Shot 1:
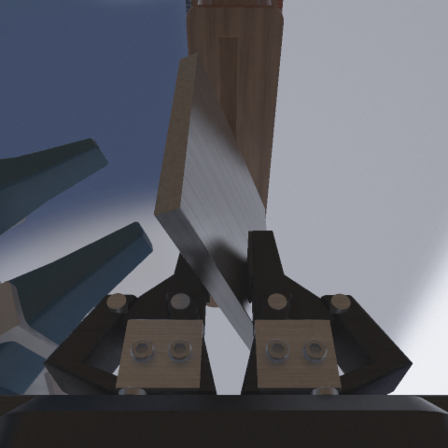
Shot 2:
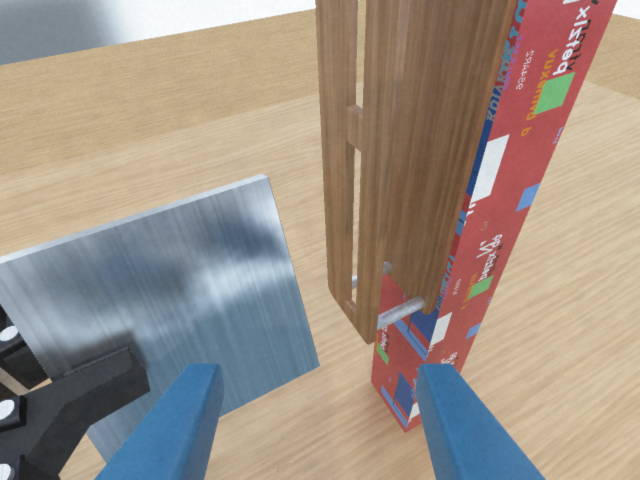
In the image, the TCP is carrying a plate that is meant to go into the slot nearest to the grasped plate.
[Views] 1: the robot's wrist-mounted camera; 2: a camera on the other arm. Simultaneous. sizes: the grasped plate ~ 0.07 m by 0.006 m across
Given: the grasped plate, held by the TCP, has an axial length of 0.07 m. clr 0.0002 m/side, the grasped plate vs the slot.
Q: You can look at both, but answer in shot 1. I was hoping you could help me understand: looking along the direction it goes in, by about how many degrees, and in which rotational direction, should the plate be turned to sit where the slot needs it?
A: 21° clockwise
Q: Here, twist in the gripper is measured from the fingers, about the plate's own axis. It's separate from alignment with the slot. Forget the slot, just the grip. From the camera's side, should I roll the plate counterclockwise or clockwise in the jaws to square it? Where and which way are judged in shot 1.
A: clockwise
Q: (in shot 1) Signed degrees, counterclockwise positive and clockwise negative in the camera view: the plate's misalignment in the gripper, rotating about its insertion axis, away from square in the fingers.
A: 21°
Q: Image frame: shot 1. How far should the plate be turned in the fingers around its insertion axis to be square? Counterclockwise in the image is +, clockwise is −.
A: -21°
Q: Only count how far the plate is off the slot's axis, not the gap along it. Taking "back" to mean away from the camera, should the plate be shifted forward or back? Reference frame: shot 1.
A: back
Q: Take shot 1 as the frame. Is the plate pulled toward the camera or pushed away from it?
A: pulled
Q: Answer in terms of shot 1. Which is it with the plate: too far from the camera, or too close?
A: Too close to the camera, 5.9 mm.
